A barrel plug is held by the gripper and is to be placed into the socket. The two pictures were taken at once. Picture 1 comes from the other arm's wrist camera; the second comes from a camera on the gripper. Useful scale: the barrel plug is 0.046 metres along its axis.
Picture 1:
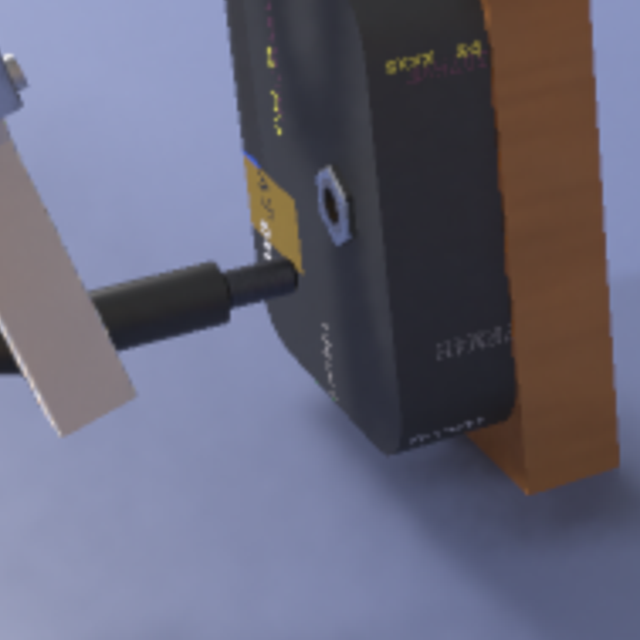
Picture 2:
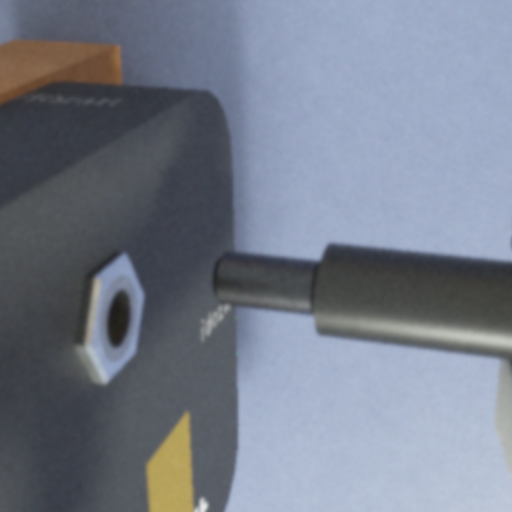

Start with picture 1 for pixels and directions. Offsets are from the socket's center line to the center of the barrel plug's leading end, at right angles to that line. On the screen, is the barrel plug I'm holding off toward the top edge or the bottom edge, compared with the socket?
bottom
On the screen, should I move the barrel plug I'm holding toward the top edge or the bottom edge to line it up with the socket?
top
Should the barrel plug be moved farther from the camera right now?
No
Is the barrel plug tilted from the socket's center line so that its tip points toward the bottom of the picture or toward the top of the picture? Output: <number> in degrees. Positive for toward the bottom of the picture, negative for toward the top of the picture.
1
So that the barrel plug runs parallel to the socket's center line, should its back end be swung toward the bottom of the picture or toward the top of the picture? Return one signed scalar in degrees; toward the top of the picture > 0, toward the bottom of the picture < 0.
-1
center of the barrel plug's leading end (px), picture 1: x=293, y=273
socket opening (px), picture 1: x=331, y=206
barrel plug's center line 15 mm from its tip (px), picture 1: x=191, y=299
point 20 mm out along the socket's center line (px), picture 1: x=196, y=239
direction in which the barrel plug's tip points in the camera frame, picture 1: [0.88, -0.19, 0.42]
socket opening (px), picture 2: x=118, y=318
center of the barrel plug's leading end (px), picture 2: x=218, y=276
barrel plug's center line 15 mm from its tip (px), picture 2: x=366, y=294
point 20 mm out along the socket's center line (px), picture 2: x=323, y=344
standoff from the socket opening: 7.3 mm
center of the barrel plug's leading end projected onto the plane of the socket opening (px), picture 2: x=150, y=269
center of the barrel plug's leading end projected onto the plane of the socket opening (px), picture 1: x=341, y=261
